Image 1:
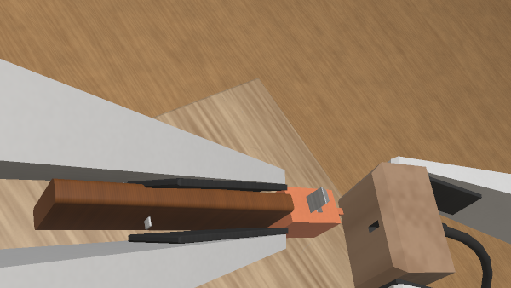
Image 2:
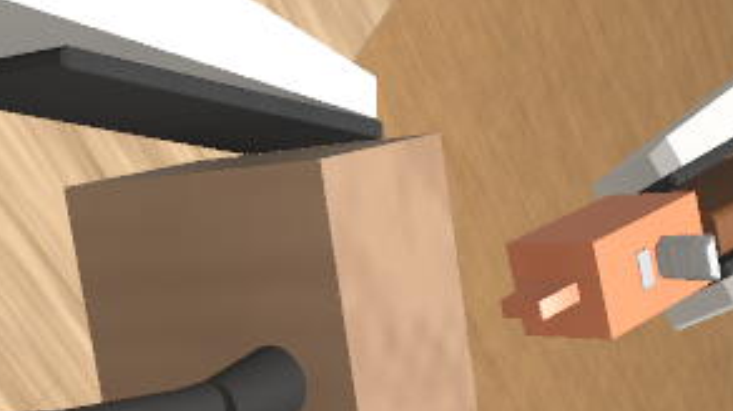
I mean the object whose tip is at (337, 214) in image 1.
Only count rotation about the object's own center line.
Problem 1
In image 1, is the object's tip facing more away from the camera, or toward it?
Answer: Away
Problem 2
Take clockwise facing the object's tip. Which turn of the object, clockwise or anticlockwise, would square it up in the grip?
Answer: Anticlockwise
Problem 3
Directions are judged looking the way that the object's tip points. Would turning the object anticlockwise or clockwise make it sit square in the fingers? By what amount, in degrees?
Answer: 22° clockwise
